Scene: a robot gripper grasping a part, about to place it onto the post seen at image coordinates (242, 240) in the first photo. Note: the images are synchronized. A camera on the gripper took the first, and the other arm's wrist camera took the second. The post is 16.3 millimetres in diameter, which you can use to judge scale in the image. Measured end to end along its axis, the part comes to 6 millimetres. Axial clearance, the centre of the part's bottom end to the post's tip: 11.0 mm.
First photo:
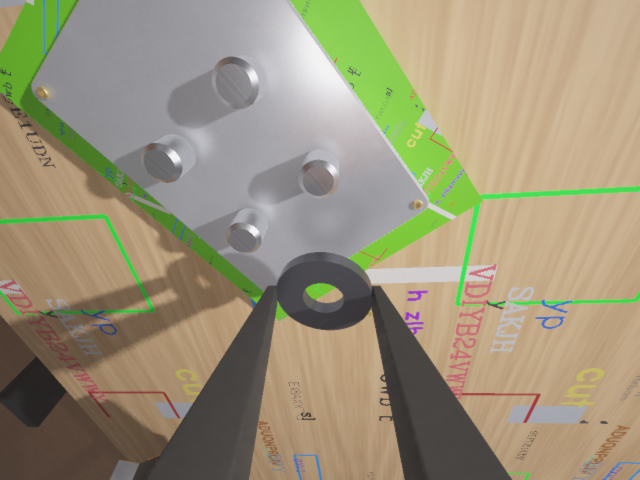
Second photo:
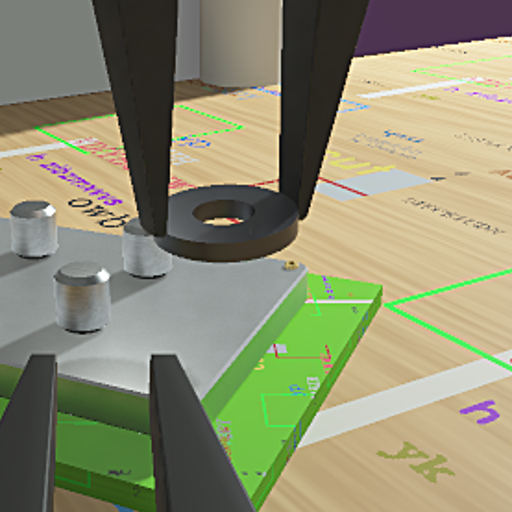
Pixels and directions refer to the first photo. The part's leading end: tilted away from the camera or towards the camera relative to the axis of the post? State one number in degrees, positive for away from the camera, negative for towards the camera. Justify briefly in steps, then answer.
If it were straight, the part would be seen about 41° from end-on
It's seen about 45° from end-on
Its rear end leans 45 - 41 = 4° away from the camera, so its leading end points towards the camera
Answer: -4

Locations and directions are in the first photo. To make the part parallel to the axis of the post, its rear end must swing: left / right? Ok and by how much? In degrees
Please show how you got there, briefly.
Leading end at [324, 288]
10 mm back along its center line: [322, 305]
If it were straight, that would be at [323, 304]
The difference has a component of 1.4 px left
At about 2.39 px/mm, that's 1.4 / 2.39 = 0.6 mm
Its rear end leans asin(0.6 / 10) = 3° that way, so its leading end points right
Answer: right, 3 degrees

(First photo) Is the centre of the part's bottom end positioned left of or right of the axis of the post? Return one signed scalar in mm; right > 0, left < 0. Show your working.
Leading end at [324, 288], post at [242, 240]
Gap along the axis ≈ 11.0 mm
Pushed straight on, it lands at [325, 273]
Its miss has a component of 88.9 px right
Scale that way ≈ 2.18 px/mm
Offset = 88.9 / 2.18 = 40.8 mm
Answer: 40.8

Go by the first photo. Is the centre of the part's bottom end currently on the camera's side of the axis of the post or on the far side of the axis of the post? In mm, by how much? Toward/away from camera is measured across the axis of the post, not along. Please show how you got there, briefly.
The first photo: leading end at [324, 288], post at [242, 240]
The second photo: leading end at [224, 231], post at [81, 269]
Let g be the gap along the axis, d the offset away from the first photo's camera, and s the offset to the right in the first photo
s ≈ 40.7 mm
In the first photo it looks 3.6 mm out along the axis: 0.59 g + 0.78 d - 0.2 s = 3.6
In the second photo it looks 9.0 mm out along the axis: 0.93 g - 0.38 d + 0.03 s = 9.0
Solving: g = 11.1 mm, d = 6.7 mm
Answer: far side, 6.7 mm
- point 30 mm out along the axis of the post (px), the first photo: [220, 284]
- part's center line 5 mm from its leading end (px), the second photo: [223, 214]
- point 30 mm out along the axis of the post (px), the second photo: [77, 170]
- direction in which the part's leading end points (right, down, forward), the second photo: [0.09, 0.92, 0.39]
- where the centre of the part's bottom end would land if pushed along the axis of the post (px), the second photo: [224, 266]

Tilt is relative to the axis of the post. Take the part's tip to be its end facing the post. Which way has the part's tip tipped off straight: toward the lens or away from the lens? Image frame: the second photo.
Away from the lens, by 5°.

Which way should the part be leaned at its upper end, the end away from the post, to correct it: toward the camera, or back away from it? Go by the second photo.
Back away from it
